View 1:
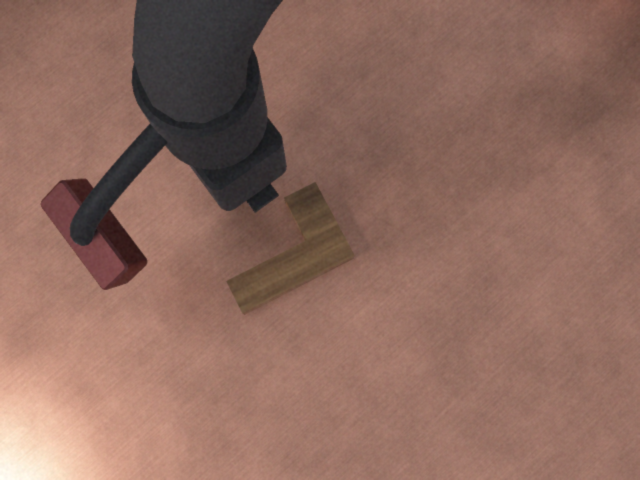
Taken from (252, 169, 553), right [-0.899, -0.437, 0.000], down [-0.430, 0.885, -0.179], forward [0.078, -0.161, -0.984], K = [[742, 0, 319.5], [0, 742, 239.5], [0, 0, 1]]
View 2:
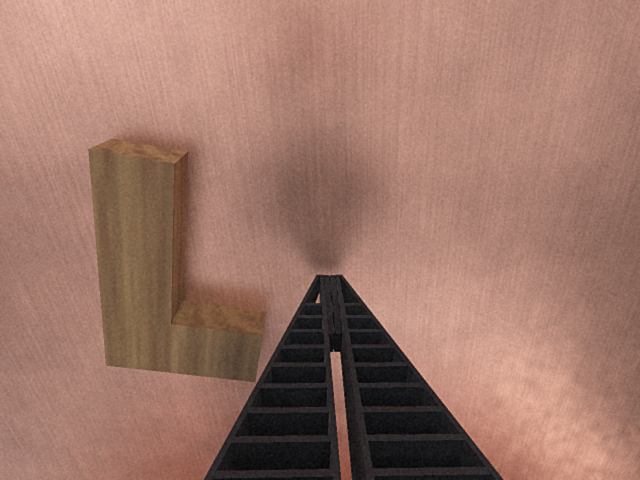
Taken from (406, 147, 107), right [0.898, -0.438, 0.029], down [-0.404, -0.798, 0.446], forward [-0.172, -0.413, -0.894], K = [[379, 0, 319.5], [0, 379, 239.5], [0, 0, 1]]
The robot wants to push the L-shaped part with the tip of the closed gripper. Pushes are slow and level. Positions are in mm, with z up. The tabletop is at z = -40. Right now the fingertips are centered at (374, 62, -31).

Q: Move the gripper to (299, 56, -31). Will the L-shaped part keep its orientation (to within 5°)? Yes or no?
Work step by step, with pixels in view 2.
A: The push goes from (329, 283) to (193, 353).
In view 2, it goes mostly left.
The center of mass is at (167, 289).
The push's line passes below the center of mass.
Pushing left, below the center of mass, turns it clockwise.
Answer: No
